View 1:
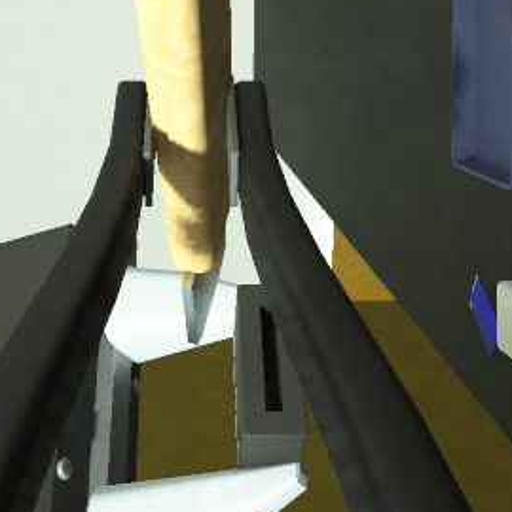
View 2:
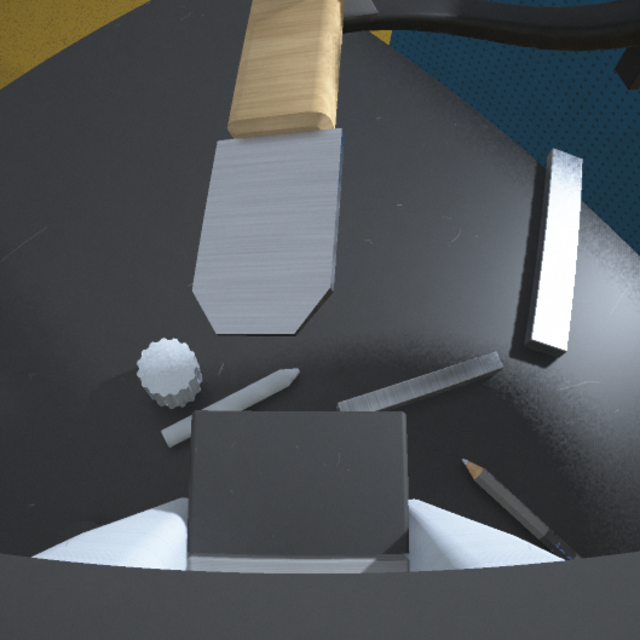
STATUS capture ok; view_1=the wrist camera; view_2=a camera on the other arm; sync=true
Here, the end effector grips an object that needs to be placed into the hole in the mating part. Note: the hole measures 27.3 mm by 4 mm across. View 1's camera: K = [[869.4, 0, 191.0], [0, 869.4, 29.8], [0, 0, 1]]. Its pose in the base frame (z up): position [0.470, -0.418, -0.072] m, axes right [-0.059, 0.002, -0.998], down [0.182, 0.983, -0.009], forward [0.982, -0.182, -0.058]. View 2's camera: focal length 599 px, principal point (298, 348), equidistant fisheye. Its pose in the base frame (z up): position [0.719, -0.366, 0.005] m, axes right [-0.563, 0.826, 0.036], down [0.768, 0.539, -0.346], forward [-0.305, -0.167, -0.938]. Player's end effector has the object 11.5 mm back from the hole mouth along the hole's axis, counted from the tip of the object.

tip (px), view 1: (208, 305)
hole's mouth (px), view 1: (270, 355)
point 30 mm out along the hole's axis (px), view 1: (279, 297)
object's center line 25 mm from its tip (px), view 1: (205, 260)
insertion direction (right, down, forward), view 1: [0.00, 0.70, 0.71]
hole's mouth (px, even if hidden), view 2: (298, 419)
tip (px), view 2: (255, 335)
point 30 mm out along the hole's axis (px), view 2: (299, 274)
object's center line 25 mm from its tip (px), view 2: (270, 205)
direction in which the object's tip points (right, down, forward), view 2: [-0.09, 0.96, -0.26]
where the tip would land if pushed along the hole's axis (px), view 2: (253, 401)
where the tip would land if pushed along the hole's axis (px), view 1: (208, 326)

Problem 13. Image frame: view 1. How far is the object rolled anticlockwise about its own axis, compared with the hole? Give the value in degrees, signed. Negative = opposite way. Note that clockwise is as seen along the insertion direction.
-16.2

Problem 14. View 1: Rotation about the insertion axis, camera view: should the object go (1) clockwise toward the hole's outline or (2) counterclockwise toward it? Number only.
2

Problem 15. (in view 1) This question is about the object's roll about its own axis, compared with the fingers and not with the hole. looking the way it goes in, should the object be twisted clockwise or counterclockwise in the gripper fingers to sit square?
counterclockwise

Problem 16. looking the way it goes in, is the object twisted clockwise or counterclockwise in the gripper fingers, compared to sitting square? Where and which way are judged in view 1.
clockwise

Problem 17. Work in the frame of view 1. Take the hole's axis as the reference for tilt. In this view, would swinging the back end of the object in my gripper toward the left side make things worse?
Yes

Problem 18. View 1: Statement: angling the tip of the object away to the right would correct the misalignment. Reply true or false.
false

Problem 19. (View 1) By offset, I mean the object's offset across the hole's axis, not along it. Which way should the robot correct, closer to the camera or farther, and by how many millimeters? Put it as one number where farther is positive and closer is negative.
-5.6 mm

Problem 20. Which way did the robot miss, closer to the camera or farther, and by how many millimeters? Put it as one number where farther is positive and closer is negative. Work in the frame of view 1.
+5.6 mm

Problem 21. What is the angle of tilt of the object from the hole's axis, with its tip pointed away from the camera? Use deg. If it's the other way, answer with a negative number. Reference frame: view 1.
5.1
